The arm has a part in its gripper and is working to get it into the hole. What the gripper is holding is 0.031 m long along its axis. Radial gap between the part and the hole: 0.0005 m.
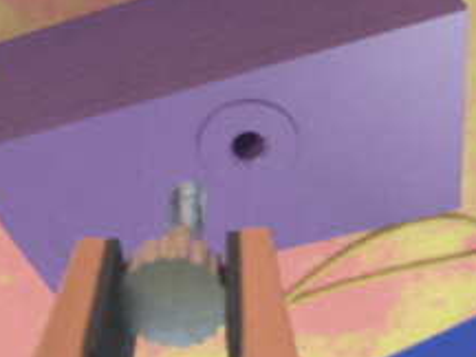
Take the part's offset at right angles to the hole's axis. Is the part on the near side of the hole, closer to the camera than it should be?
Yes

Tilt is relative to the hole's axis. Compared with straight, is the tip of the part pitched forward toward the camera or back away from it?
The tip is pitched back away from the camera.

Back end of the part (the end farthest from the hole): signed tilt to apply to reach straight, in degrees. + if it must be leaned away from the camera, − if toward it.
14°
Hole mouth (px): (248, 149)
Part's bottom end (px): (189, 197)
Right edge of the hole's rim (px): (265, 147)
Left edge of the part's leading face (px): (172, 198)
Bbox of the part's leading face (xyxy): [172, 180, 206, 212]
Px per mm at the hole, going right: 4.8
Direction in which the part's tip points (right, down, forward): [0.02, -0.61, 0.79]
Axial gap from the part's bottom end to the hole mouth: 28 mm
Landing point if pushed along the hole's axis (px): (186, 104)
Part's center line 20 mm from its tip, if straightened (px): (191, 285)
